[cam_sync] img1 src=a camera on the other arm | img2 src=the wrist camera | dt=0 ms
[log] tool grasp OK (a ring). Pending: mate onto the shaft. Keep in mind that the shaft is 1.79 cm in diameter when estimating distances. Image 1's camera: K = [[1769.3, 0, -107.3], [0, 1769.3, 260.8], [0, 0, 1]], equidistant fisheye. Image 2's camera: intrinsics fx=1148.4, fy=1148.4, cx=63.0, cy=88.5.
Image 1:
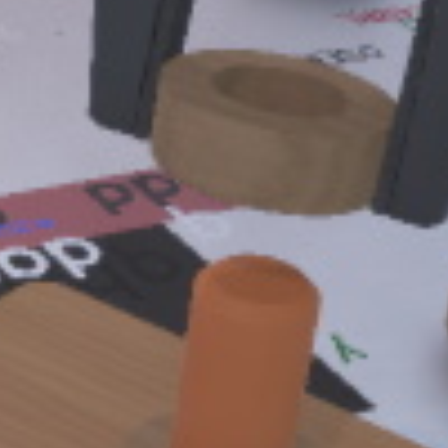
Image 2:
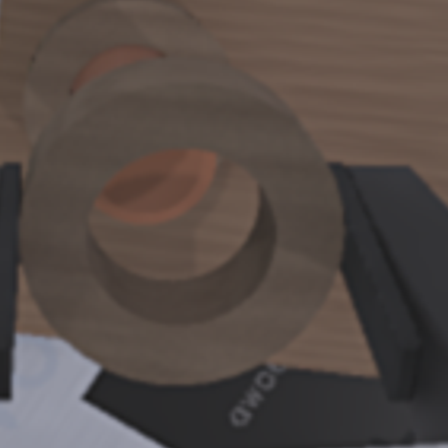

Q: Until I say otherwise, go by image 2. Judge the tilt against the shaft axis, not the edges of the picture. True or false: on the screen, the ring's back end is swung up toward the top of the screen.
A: False
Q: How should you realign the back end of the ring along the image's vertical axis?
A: Tilt it up
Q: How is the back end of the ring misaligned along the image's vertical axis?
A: Tilted down
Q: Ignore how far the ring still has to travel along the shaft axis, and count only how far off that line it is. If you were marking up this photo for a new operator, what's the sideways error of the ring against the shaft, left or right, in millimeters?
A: Right, 2 mm
